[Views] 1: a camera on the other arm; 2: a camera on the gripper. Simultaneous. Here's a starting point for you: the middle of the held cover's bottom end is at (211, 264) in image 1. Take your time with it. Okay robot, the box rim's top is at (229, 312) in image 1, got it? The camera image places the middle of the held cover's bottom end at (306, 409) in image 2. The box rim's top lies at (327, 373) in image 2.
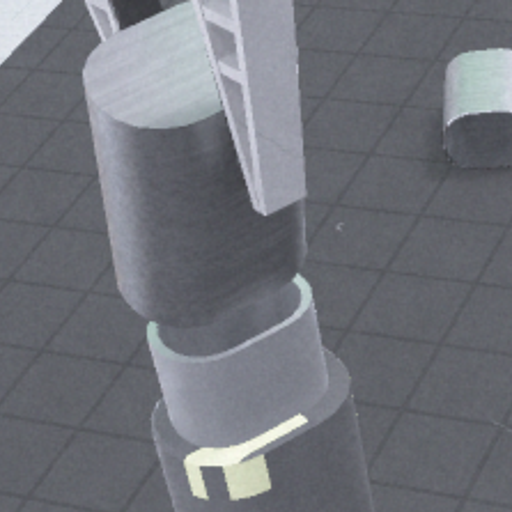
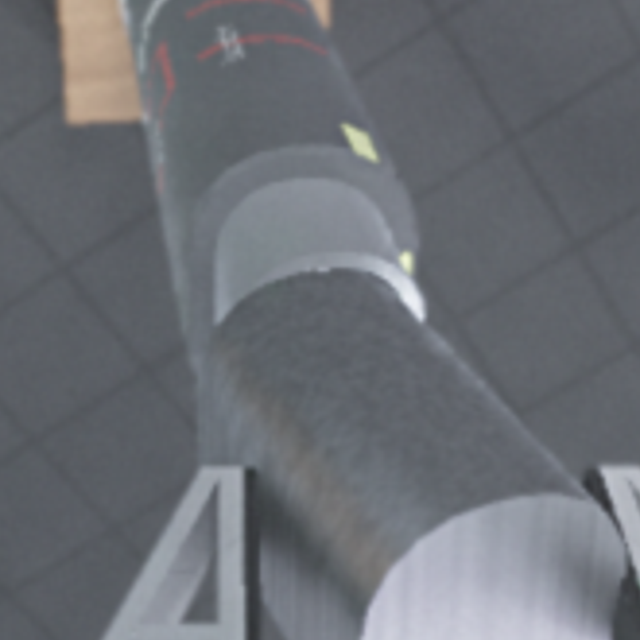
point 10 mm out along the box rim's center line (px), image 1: (214, 249)
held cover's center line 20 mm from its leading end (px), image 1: (199, 145)
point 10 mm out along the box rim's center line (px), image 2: (348, 438)
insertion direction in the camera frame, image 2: [-0.11, -0.54, 0.83]
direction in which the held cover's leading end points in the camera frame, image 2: [-0.33, -0.50, 0.80]
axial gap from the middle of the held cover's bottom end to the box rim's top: 6.1 mm
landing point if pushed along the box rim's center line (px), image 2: (294, 371)
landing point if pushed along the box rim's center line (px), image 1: (221, 301)
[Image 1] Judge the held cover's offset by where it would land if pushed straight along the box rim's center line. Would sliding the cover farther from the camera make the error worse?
Yes
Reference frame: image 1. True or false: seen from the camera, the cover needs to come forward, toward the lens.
True
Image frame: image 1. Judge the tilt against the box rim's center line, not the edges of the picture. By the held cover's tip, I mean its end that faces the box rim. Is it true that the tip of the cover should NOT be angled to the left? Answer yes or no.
yes
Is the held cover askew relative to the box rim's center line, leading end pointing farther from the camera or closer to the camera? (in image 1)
farther
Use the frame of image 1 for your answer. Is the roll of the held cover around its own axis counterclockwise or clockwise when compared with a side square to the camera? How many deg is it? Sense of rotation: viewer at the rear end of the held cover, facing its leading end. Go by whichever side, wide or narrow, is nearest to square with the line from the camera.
29° counterclockwise
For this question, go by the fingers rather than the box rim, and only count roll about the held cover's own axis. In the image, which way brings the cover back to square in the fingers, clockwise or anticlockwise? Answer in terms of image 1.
clockwise
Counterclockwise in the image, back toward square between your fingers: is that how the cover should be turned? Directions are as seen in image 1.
No
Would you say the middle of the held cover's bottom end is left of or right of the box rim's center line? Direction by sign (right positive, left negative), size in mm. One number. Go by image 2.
-2.5
